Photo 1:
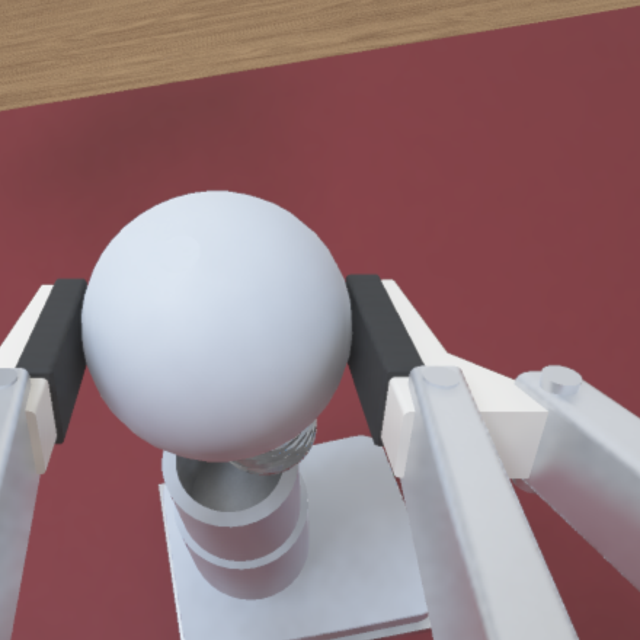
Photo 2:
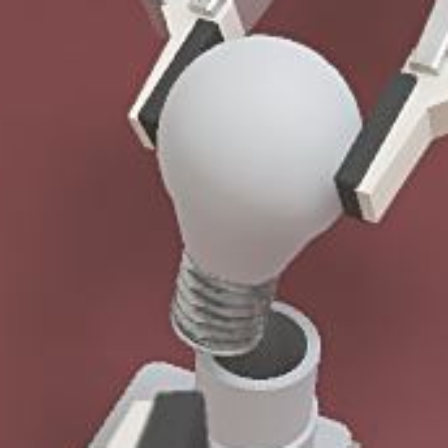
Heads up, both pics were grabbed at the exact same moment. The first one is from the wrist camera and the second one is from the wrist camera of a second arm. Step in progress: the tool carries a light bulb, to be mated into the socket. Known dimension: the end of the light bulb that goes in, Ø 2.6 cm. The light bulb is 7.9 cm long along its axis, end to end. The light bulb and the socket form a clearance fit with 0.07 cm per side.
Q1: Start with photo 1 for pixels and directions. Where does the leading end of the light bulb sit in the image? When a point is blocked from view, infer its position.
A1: (265, 426)
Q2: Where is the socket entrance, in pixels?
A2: (229, 459)
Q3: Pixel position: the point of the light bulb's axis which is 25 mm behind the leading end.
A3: (246, 389)
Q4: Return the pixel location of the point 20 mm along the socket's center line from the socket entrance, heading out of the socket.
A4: (219, 421)
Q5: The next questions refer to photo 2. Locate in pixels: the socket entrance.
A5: (257, 342)
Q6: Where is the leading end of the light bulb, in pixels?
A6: (216, 325)
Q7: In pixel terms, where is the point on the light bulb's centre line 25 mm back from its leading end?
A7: (234, 252)
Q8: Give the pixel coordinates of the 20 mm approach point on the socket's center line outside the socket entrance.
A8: (261, 287)
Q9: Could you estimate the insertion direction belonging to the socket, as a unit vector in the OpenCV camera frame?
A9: [-0.08, 0.63, 0.78]
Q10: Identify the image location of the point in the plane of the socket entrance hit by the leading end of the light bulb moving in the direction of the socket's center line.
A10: (215, 339)
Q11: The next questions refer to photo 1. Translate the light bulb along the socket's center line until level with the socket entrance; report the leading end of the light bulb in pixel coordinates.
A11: (267, 436)
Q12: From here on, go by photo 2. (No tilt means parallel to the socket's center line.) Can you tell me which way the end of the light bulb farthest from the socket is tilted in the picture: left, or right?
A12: Right
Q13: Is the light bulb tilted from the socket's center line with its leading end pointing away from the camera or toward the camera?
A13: toward
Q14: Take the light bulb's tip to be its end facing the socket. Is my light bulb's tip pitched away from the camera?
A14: No.
